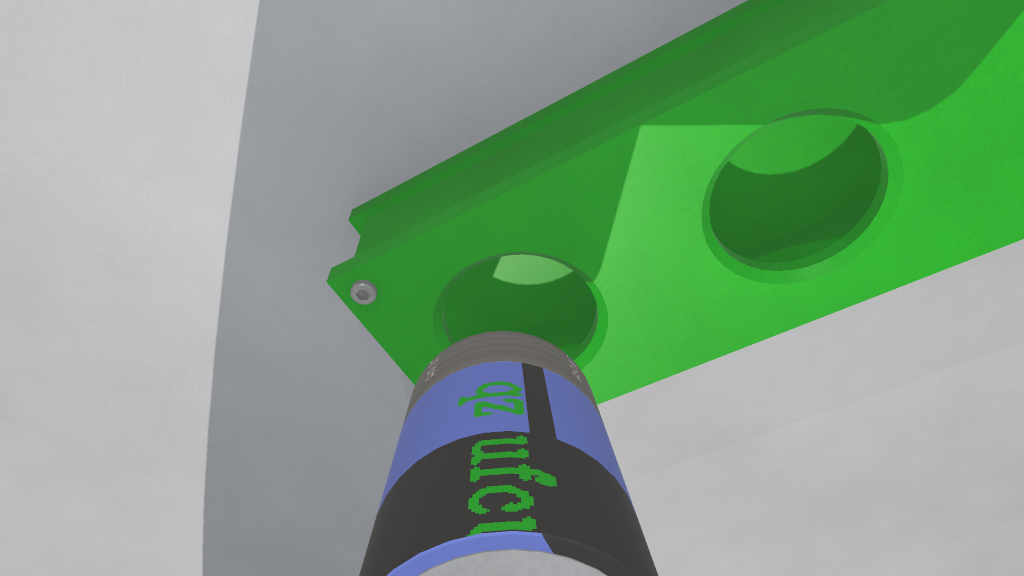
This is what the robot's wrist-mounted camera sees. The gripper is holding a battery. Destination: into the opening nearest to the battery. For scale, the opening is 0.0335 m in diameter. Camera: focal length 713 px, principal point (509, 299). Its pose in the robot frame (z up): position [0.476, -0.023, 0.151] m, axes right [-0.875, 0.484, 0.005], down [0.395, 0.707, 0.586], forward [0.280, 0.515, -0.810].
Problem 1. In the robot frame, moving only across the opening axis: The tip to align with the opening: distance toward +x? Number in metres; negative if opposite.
-0.0018
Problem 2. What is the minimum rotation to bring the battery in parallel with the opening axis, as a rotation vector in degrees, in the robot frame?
[-18, 11, 0]
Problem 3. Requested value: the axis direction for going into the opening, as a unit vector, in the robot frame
[0.00, 0.00, -1.00]
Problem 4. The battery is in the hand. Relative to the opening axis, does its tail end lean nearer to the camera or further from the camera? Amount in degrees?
21° nearer
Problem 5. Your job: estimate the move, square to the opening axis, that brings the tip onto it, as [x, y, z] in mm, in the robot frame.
[-1.8, 4.6, 0.0]
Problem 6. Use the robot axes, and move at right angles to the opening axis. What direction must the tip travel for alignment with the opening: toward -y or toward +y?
+y
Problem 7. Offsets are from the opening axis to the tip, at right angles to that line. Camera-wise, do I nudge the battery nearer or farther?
farther
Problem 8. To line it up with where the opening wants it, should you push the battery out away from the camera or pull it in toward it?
Push out
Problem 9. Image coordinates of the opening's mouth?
(520, 325)
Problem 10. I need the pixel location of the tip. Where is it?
(502, 420)
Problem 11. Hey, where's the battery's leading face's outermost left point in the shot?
(408, 422)
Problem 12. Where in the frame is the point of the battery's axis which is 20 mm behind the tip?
(504, 475)
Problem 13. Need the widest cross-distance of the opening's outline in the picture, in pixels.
156
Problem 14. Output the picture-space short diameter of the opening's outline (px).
123
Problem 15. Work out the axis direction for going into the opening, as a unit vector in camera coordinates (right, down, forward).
[-0.01, -0.59, 0.81]
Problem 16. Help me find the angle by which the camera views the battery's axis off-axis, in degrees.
24
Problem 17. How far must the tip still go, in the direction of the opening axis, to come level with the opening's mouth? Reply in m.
0.0309 m
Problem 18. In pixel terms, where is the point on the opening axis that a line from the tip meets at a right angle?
(523, 432)
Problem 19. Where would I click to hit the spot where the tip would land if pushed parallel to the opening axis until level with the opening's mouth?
(502, 313)
